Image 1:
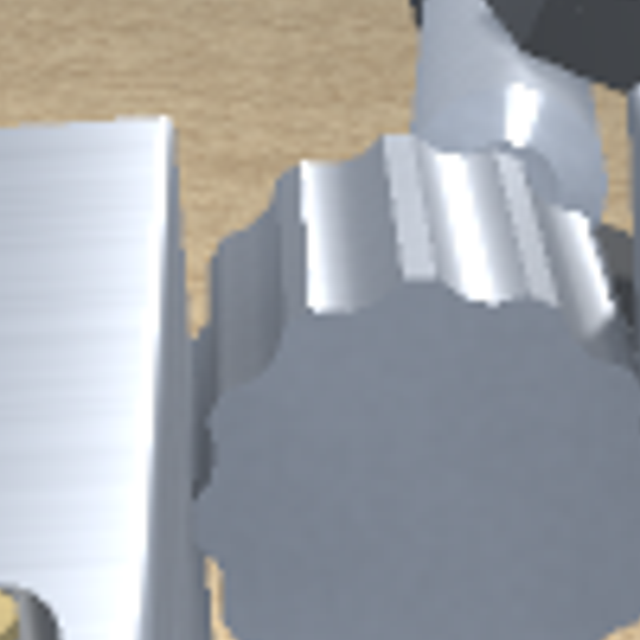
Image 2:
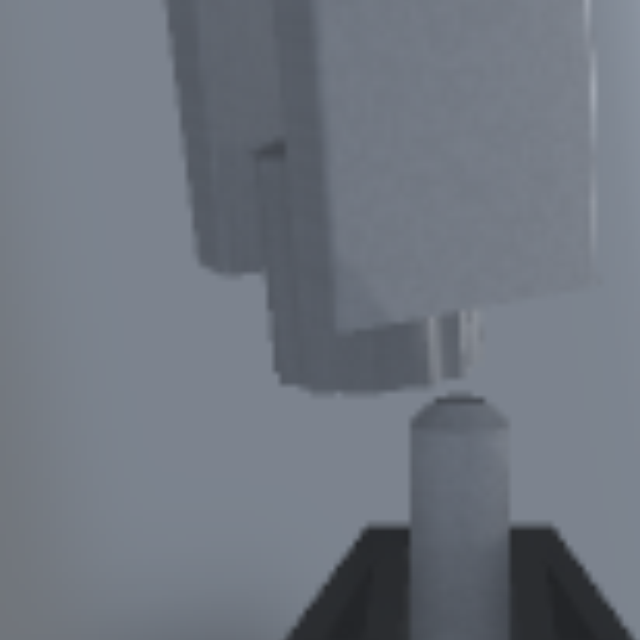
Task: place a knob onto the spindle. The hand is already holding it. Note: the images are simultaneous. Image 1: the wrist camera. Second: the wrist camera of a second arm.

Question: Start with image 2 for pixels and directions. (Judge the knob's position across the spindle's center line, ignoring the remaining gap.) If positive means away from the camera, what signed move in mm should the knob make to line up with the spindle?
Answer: -1.6 mm
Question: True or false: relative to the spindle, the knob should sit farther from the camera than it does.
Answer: False
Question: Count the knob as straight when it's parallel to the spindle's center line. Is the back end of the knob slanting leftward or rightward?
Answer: It slants leftward.
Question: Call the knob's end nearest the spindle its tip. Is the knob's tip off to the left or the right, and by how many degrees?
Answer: The right, 4°
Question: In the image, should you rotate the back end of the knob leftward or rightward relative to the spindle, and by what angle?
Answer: Rightward, 4°
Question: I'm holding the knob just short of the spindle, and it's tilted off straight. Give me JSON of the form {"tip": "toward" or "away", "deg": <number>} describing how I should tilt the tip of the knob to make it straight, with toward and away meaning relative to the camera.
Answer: {"tip": "toward", "deg": 6}
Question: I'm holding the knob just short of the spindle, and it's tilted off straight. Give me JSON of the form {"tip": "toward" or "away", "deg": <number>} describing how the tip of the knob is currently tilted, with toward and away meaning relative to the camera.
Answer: {"tip": "away", "deg": 6}
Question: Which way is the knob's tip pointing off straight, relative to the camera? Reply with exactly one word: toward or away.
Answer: away
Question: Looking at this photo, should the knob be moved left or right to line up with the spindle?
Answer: It should be moved right.
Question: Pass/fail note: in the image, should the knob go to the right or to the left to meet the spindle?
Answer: To the right
